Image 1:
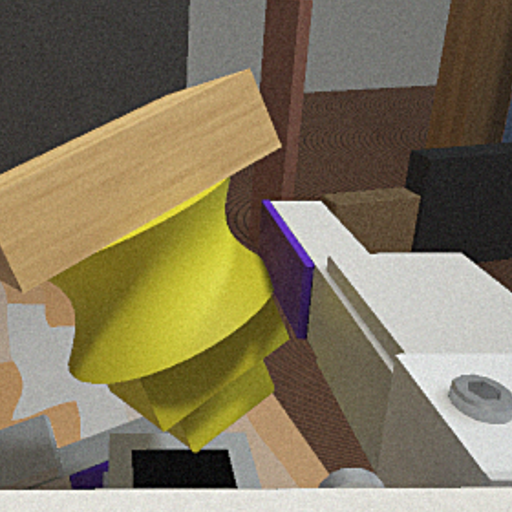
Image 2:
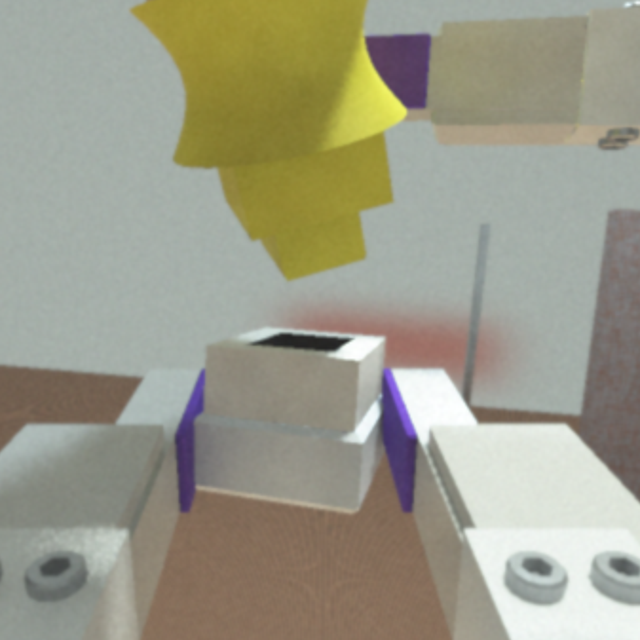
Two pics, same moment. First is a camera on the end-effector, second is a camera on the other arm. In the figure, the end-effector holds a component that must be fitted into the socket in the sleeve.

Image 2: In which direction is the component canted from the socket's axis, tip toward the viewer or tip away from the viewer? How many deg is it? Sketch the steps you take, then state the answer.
If it were straight, the component would be seen about 91° from end-on
It's seen about 70° from end-on
Its rear end leans 91 - 70 = 21° toward the viewer, so its tip points away from the viewer
Final answer: 21° away
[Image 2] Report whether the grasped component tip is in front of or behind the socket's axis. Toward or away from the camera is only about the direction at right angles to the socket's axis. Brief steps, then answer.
Image 2: tip at (311, 253), socket at (305, 341)
Image 1: tip at (215, 409), socket at (183, 476)
Let g be the gap along the axis, d the offset away from image 2's camera, and s the offset to the right in image 2
s ≈ 0.2 mm
In image 2 it looks 16.4 mm out along the axis: 0.99 g + 0.13 d = 16.4
In image 1 it looks 6.0 mm across the axis (right is positive): 0.93 d + 0.37 s = 6.0
Solving: g = 15.7 mm, d = 6.4 mm
Final answer: Behind
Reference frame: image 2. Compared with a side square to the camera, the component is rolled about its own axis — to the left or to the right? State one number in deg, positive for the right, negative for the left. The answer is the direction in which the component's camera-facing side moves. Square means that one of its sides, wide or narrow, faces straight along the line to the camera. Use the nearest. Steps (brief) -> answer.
Across its tip, its midline runs from (275, 264) to (346, 243)
Square to the camera, that would run from (274, 261) to (348, 246)
So it's rolled about 11° to the right
Final answer: 11
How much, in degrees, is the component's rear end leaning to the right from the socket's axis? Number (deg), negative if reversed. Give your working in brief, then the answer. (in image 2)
Tip at (311, 253)
30 mm back along its center line: (276, 86)
If it were straight, that would be at (320, 88)
The difference has a component of 41.5 px to the left
At about 5.74 px/mm, that's 41.5 / 5.74 = 7.2 mm
Its rear end leans asin(7.2 / 30) = 14° that way, so its tip points to the right
Final answer: -14
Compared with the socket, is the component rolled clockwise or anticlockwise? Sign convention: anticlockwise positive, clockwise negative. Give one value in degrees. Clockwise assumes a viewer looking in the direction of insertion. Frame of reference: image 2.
28
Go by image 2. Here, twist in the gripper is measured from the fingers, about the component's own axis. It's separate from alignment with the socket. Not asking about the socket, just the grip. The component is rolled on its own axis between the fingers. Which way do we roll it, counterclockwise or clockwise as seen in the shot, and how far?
Clockwise, 26°
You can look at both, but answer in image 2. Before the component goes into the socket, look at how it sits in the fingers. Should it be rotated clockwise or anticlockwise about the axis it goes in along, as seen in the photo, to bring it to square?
It should be rotated clockwise.
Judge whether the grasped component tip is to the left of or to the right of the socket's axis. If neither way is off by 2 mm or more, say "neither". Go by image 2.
neither
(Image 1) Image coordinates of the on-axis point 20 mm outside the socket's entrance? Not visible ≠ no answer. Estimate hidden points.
(186, 396)
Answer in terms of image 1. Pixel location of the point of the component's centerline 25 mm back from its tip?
(167, 302)
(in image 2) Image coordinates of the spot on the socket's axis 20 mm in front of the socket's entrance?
(311, 229)
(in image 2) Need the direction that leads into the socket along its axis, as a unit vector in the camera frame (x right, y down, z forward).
[-0.05, 0.99, 0.11]
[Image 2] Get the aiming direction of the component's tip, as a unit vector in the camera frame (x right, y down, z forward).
[0.20, 0.87, 0.44]
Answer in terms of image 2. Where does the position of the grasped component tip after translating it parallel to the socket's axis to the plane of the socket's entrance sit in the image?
(306, 336)
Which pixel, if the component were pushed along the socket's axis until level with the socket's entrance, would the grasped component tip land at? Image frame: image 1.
(212, 471)
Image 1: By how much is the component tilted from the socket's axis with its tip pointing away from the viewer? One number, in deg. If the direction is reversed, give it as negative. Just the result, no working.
-5
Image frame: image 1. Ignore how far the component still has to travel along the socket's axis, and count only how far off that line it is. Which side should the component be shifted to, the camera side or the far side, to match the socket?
The camera side, 2.4 mm.
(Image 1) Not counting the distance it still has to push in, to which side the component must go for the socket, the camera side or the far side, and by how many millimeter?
To the camera side, 2.4 mm.
